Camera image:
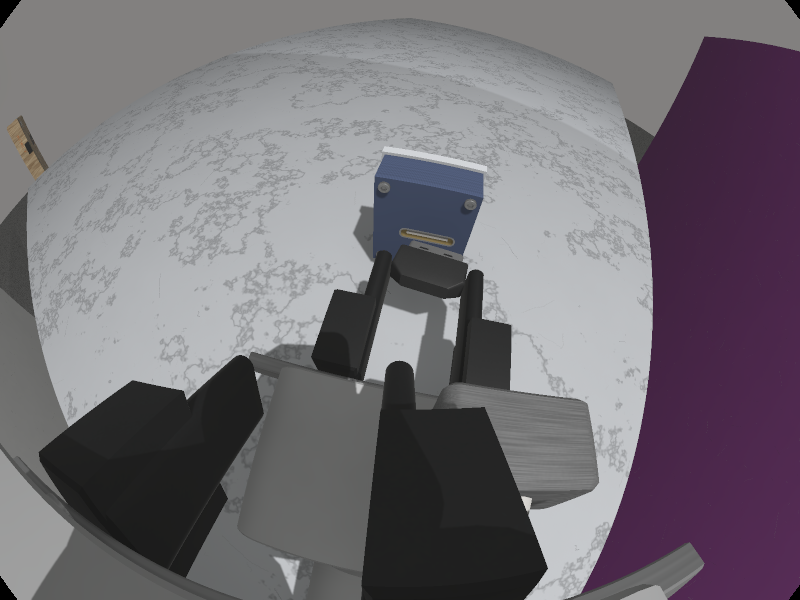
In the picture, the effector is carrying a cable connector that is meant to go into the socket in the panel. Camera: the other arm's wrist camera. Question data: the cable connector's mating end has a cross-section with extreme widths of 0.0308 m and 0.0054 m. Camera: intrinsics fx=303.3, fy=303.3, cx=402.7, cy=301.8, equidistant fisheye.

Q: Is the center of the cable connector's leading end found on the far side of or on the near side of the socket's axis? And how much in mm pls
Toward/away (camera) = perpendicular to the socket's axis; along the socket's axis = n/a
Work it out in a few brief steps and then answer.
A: Leading end at (436, 251), socket at (426, 237)
Gap along the axis ≈ 11.2 mm
Pushed straight in, it lands at (438, 237)
Its miss has a component of 2.3 px to the near side
Scale that way ≈ 1.19 px/mm
Offset = 2.3 / 1.19 = 1.9 mm
Answer: 1.9 mm to the near side

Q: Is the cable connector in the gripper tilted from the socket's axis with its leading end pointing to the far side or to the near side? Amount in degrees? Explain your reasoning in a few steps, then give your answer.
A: Leading end at (436, 251)
30 mm back along its center line: (424, 284)
If it were straight, that would be at (429, 294)
The difference has a component of 8.0 px to the near side
At about 1.16 px/mm, that's 8.0 / 1.16 = 6.9 mm
Its tail end leans asin(6.9 / 30) = 13° that way, so its leading end points to the far side
Answer: 13° to the far side

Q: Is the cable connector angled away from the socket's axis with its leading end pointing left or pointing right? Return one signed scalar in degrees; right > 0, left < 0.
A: +7
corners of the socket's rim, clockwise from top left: (401, 228), (453, 239), (451, 246), (400, 235)
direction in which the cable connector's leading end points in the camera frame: [0.28, -0.66, 0.70]
